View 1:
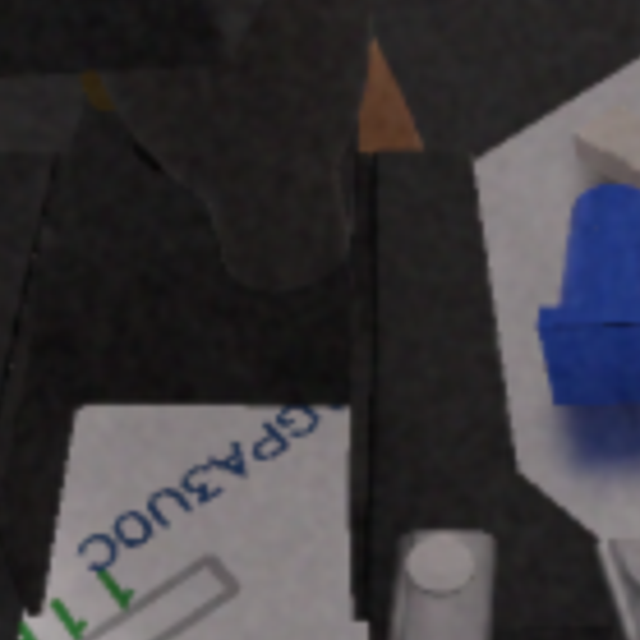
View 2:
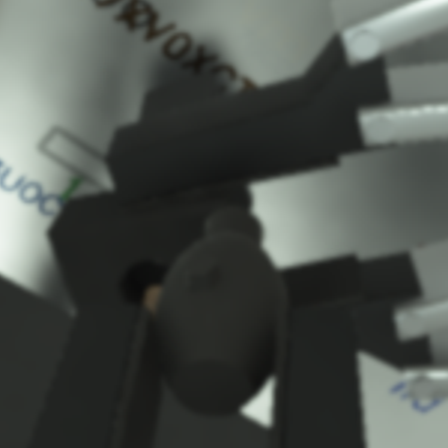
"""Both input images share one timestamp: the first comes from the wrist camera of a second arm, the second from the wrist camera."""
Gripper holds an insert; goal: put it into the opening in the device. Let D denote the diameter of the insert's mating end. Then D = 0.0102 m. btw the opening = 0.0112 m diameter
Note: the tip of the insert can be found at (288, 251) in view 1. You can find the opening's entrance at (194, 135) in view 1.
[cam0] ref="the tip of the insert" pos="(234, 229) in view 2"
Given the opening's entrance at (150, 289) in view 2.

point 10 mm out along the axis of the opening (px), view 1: (185, 38)
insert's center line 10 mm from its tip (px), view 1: (262, 148)
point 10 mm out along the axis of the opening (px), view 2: (139, 319)
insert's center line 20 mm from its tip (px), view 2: (223, 305)
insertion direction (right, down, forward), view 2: [0.07, -0.61, 0.79]
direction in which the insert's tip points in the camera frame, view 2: [0.04, -0.73, 0.68]
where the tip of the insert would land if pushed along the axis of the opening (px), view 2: (235, 227)
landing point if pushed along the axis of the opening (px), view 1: (289, 260)

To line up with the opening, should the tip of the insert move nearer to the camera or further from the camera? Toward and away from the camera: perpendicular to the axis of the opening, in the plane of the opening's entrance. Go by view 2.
further

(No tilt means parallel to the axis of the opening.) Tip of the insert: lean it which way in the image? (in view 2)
Right

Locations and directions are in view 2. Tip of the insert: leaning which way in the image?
Left

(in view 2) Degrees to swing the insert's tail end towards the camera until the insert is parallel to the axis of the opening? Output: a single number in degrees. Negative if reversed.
8

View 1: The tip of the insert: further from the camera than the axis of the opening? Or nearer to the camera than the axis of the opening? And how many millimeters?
19.2 mm nearer
